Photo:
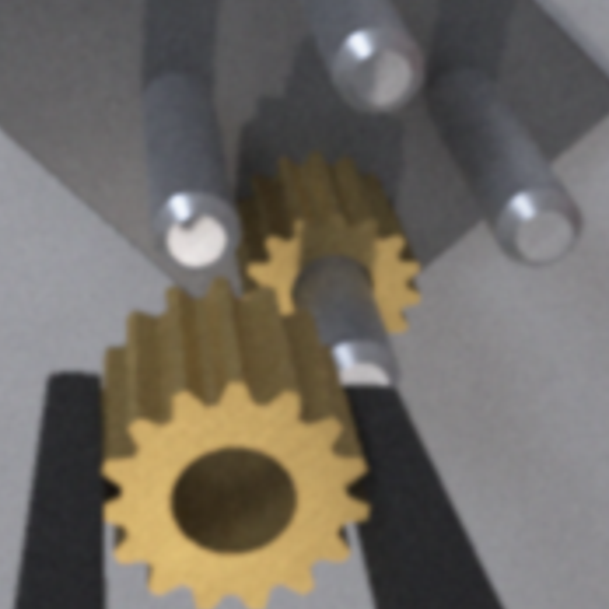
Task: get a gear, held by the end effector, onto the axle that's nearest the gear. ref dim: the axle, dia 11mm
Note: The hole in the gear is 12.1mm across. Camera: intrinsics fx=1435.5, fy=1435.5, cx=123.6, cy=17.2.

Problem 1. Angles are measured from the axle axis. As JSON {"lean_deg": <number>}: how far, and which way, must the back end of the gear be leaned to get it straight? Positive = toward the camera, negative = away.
{"lean_deg": -2}
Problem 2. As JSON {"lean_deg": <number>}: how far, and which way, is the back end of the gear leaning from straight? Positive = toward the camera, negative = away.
{"lean_deg": 2}
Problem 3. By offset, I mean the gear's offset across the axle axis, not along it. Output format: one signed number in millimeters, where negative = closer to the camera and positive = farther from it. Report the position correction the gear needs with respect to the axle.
-3.7
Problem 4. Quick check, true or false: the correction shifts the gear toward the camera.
True
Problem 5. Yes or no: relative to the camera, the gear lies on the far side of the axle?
Yes
